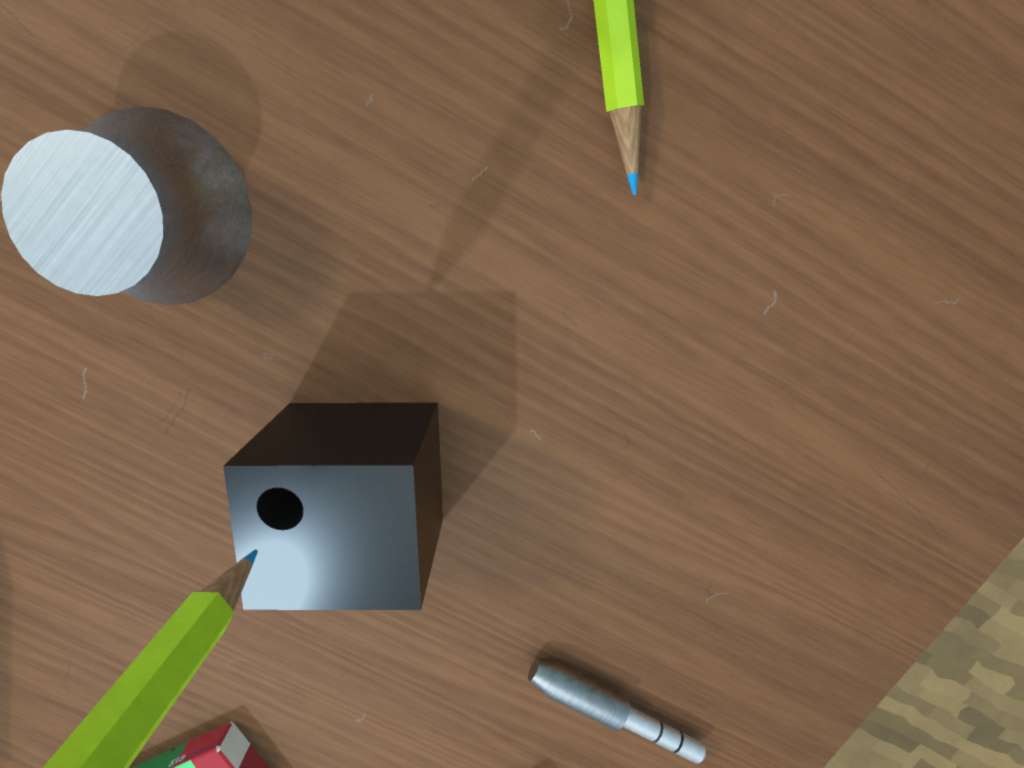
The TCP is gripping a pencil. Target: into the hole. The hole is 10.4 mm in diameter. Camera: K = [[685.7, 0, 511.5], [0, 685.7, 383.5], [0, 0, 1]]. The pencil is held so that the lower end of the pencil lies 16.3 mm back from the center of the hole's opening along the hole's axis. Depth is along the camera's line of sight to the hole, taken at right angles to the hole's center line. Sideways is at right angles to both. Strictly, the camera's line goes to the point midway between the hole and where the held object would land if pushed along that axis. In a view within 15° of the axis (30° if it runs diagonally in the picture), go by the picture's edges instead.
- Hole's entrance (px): [280, 509]
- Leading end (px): [255, 551]
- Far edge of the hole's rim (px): [267, 525]
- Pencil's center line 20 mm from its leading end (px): [208, 612]
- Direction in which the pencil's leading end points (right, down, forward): [0.04, -0.28, 0.96]
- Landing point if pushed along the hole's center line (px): [283, 512]

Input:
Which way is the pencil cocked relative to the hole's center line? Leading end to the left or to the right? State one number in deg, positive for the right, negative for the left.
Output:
1

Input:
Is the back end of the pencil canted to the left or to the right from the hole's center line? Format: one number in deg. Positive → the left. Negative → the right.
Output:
1

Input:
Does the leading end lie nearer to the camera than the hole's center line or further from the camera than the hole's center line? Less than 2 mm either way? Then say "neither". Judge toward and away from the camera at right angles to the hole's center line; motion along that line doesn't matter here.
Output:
neither
